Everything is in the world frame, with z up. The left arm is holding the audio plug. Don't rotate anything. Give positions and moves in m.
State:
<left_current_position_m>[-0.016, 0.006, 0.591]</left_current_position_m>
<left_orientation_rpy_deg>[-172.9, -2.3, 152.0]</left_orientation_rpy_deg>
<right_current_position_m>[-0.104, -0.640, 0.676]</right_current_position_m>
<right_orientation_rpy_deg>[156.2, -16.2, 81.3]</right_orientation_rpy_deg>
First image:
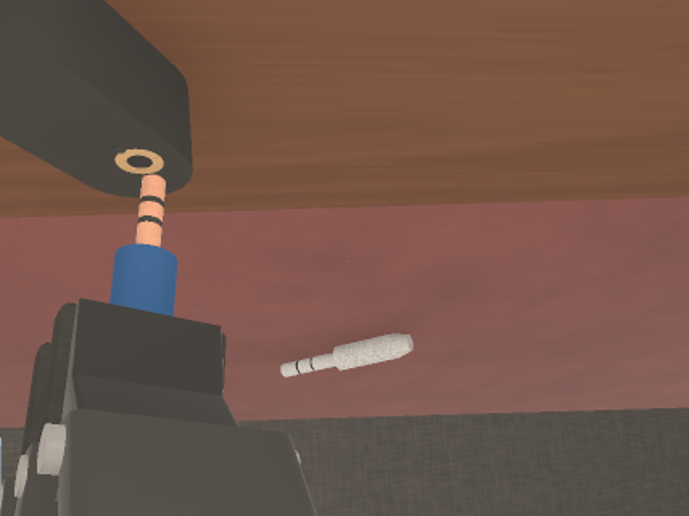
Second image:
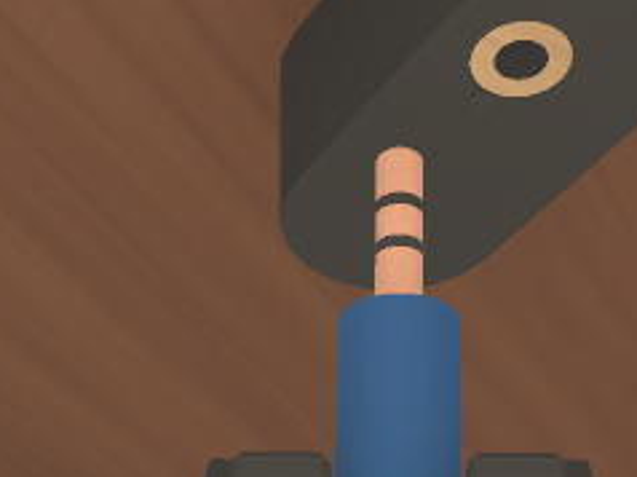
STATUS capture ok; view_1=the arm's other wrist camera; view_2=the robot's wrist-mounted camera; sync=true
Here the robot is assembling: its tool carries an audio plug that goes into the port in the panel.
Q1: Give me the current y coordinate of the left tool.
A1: 0.006 m
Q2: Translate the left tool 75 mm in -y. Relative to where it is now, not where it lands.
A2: [0.000, -0.075, 0.000]
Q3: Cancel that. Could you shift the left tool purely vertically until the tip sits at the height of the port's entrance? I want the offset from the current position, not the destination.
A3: [0.000, 0.000, -0.008]
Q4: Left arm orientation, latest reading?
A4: [-172.9, -2.3, 152.0]
